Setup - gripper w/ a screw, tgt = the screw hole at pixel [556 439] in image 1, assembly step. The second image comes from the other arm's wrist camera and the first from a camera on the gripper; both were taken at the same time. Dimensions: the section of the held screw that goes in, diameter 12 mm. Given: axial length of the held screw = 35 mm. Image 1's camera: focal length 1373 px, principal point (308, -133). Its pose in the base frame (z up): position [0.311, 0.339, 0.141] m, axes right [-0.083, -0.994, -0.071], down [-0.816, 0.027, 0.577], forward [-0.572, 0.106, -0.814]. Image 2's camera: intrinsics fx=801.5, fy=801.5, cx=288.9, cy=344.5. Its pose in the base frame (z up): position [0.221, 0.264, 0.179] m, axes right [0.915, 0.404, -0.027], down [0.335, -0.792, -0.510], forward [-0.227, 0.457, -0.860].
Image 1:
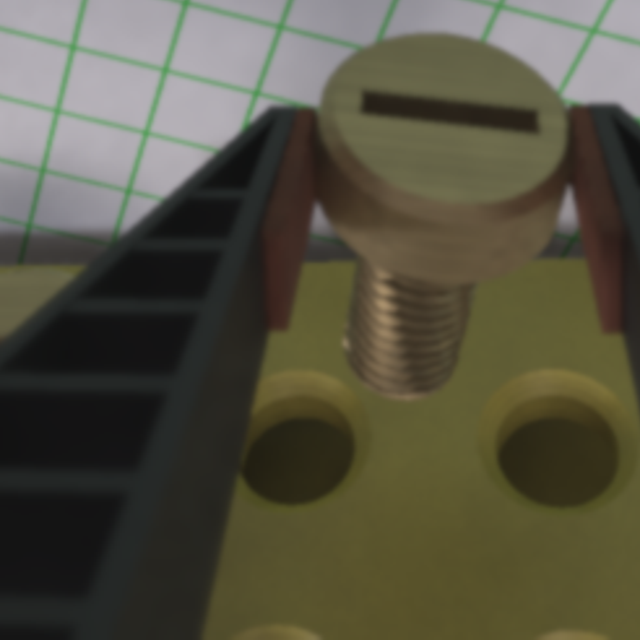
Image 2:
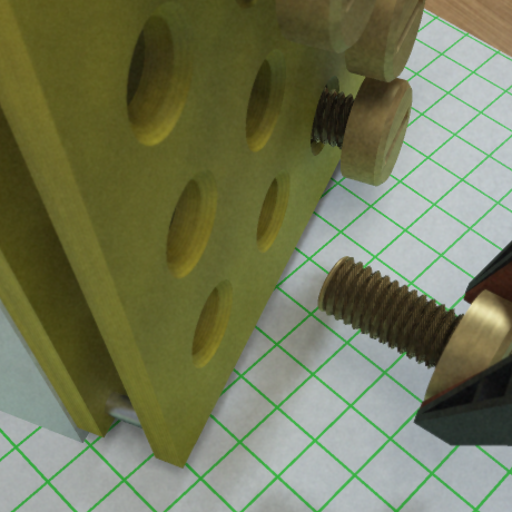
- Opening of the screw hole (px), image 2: (213, 324)
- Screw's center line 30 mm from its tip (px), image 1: (442, 148)
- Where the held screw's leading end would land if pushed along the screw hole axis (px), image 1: (411, 451)
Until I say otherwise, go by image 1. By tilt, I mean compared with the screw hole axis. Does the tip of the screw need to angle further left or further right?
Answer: Further right
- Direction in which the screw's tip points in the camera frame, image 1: [-0.09, 0.81, 0.58]
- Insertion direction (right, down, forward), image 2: [-0.92, -0.32, 0.22]
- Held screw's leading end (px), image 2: (333, 282)
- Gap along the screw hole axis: 17.8 mm
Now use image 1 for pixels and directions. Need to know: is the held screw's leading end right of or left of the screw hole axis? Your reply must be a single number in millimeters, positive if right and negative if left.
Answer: -15.8
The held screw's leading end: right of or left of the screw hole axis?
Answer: Left
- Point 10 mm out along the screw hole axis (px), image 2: (262, 341)
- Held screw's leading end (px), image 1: (399, 351)
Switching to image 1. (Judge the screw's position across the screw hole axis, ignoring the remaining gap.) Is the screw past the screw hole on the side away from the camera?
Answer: No
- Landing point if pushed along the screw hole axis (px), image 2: (247, 255)
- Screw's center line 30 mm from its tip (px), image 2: (477, 357)
